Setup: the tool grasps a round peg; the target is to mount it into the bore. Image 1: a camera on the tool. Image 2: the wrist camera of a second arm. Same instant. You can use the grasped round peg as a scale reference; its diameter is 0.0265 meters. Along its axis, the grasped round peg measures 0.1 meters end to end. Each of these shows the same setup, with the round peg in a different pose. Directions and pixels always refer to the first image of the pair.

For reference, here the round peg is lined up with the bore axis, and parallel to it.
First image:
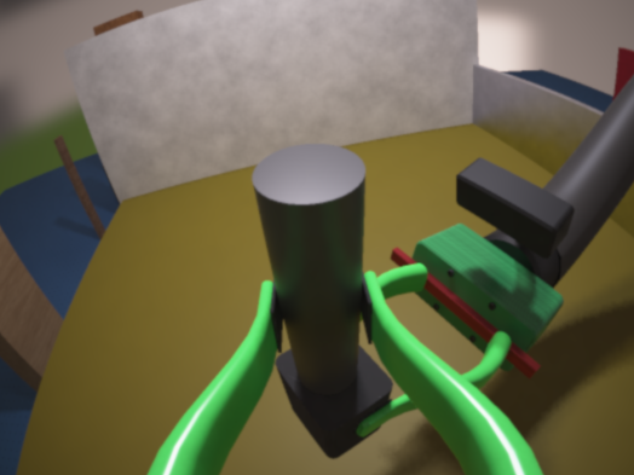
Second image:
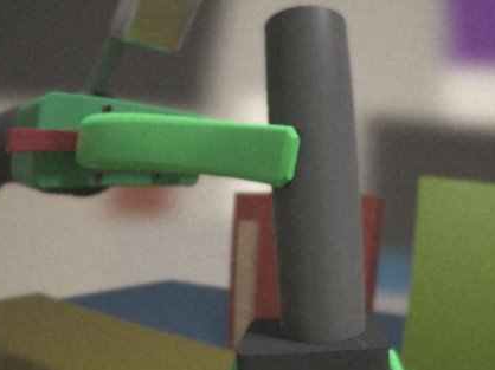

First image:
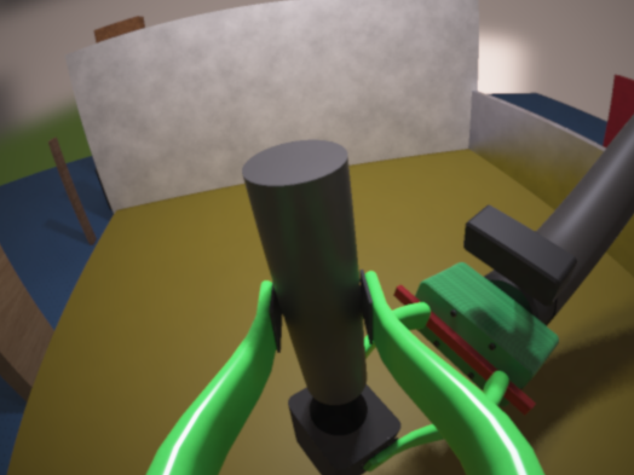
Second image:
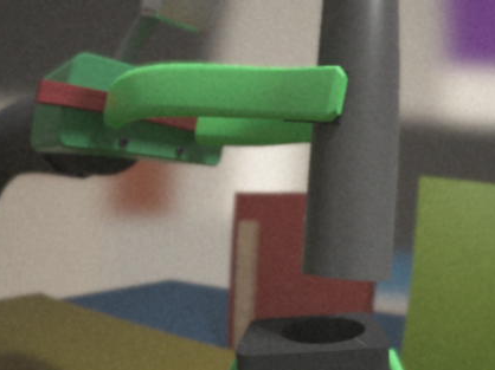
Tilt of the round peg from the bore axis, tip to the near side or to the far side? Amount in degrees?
Near side, 3.3°
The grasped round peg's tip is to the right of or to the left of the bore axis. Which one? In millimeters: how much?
Left, 2.1 mm
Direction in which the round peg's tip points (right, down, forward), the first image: [0.13, 0.82, 0.56]

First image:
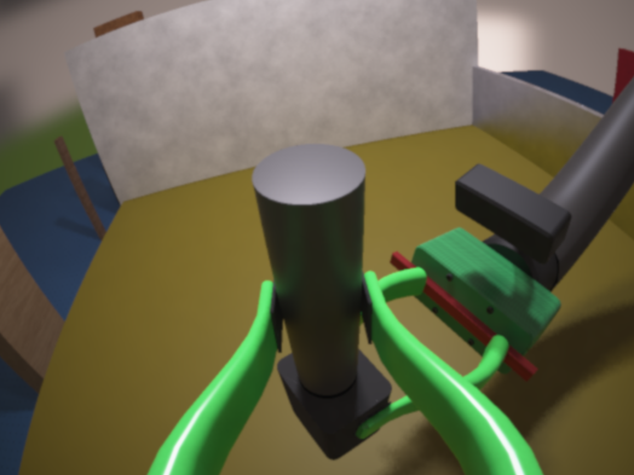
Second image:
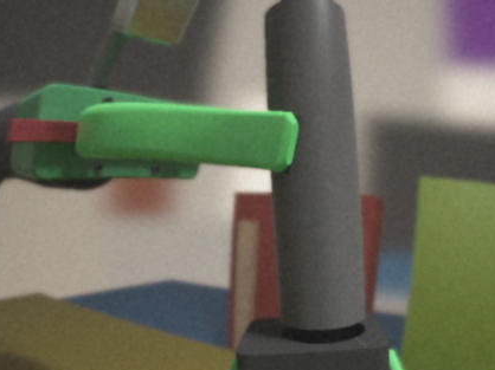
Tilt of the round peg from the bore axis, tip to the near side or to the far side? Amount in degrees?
0.0°
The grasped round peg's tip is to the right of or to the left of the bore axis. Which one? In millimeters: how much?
0.0 mm
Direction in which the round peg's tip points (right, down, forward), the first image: [0.05, 0.76, 0.65]

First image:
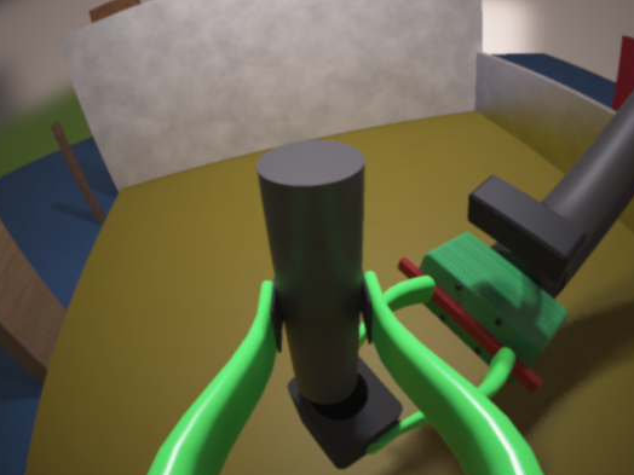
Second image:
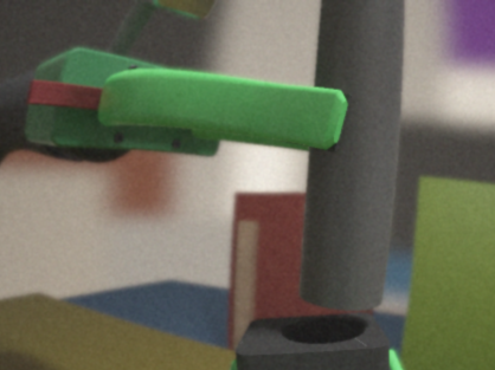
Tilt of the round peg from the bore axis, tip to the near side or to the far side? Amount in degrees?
Near side, 8.9°
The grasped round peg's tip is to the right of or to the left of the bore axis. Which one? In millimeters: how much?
Left, 4.9 mm
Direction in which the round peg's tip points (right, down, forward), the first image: [0.04, 0.82, 0.57]
